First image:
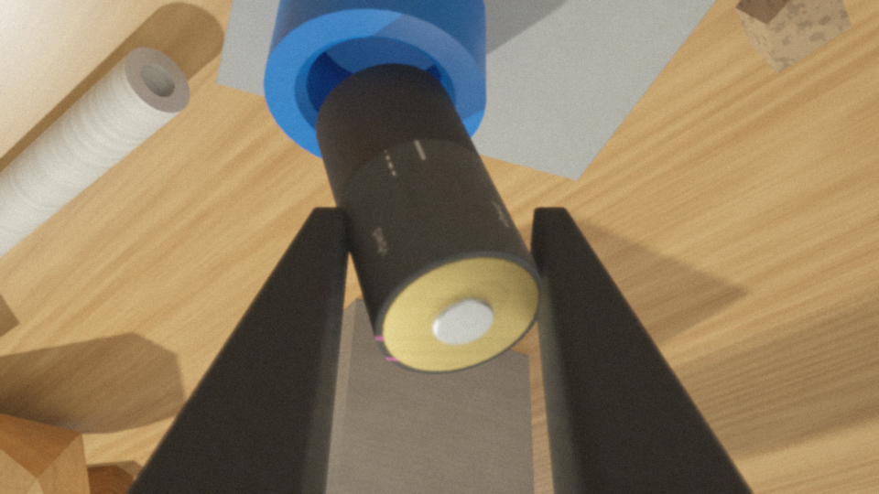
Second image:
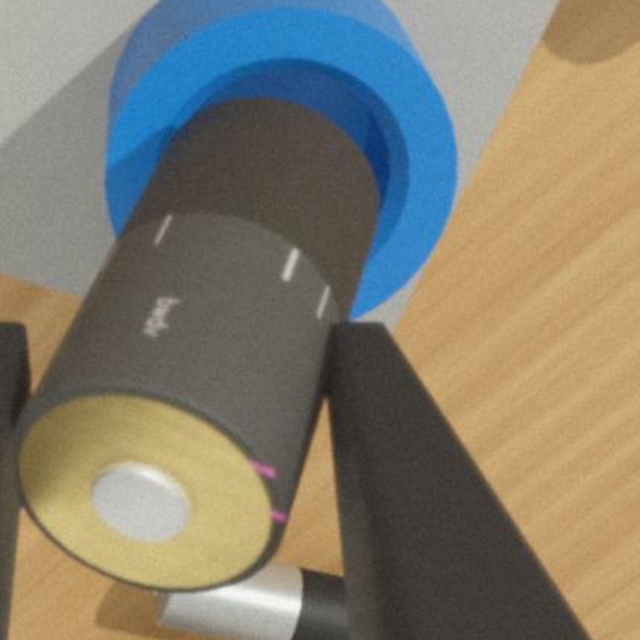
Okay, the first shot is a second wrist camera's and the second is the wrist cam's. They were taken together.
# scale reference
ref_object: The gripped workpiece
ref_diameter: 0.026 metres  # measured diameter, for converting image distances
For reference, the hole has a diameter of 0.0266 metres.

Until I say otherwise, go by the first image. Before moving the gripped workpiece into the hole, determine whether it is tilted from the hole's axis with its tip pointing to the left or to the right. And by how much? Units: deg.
16 degrees left
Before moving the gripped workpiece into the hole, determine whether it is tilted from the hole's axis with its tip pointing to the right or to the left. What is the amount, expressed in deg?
16 degrees left
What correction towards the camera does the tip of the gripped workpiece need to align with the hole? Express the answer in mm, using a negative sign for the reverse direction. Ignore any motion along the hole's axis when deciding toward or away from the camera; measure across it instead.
+0.5
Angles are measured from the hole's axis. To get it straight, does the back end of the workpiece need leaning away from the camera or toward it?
Away from the camera
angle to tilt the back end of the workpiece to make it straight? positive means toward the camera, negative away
-12°
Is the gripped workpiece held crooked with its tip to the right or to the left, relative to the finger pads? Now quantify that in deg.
16 degrees left
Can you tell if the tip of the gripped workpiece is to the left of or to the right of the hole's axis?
Right
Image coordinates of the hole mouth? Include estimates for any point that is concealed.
[375, 99]
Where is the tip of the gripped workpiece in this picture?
[384, 123]
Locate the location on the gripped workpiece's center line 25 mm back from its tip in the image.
[418, 208]
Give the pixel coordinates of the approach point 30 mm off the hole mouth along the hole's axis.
[363, 225]
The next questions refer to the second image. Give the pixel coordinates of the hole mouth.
[281, 183]
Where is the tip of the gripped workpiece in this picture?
[268, 196]
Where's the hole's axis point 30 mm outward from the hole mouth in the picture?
[307, 300]
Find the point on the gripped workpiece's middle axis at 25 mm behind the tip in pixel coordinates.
[213, 327]
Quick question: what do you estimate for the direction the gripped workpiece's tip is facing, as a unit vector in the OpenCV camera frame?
[0.27, -0.64, 0.72]
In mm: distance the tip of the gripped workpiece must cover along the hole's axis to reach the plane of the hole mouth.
5.5 mm
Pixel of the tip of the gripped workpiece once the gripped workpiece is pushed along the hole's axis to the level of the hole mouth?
[264, 177]
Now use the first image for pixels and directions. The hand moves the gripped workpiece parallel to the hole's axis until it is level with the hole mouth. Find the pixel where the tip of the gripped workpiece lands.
[386, 102]
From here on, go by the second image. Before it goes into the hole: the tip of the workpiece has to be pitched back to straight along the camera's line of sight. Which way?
Away from the lens
